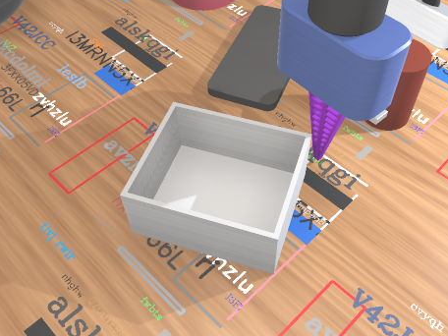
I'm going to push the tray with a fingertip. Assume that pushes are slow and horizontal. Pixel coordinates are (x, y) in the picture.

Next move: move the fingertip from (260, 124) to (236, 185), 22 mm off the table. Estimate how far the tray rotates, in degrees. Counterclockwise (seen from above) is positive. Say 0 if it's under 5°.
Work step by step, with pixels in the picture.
In the picture, it goes mostly down.
The center of mass is at (221, 188).
The push's line passes right of the center of mass.
Pushing down, right of the center of mass, turns it clockwise.
Answer: -19
